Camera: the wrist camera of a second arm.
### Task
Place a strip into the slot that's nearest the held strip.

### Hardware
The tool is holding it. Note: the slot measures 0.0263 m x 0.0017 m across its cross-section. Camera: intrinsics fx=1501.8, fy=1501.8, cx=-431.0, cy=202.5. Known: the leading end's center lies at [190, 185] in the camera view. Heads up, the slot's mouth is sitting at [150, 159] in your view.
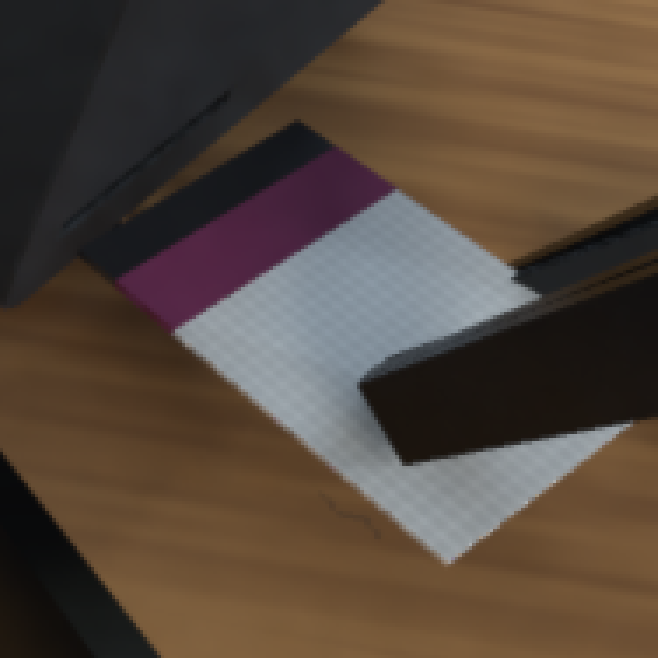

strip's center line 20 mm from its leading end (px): [397, 342]
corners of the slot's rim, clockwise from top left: [65, 222], [233, 87], [225, 102], [59, 237]
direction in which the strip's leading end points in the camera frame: [-0.53, -0.60, 0.60]
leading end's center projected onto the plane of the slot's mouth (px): [150, 159]

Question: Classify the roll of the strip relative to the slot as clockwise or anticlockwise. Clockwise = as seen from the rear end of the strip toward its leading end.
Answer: anticlockwise

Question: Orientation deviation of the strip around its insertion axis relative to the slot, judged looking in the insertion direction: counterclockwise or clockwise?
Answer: counterclockwise

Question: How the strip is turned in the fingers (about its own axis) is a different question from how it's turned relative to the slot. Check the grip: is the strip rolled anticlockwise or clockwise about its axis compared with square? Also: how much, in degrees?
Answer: anticlockwise, 25°

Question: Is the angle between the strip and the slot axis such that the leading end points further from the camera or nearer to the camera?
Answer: further

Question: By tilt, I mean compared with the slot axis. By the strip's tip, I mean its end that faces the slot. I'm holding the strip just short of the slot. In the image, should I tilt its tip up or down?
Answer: Down

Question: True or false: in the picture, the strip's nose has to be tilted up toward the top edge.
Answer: False
